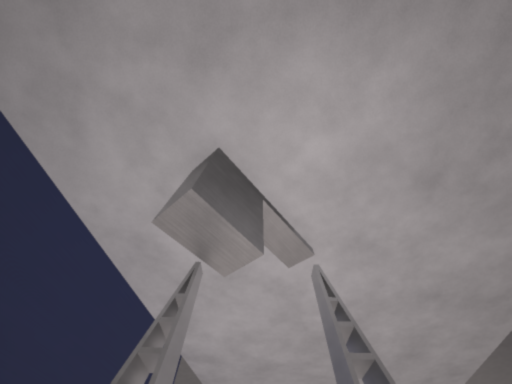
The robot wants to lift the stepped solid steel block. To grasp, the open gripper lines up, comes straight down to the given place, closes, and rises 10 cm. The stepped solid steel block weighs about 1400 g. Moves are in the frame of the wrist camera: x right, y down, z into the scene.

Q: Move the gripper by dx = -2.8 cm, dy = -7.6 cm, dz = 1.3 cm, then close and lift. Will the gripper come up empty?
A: Yes.

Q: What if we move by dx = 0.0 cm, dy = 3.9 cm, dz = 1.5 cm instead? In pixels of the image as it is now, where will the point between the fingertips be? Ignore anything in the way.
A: [256, 314]

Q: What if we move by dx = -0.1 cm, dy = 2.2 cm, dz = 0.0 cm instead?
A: [254, 303]

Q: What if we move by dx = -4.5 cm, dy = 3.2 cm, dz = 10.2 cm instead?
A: [217, 262]

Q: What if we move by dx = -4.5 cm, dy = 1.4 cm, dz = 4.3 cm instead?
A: [204, 265]
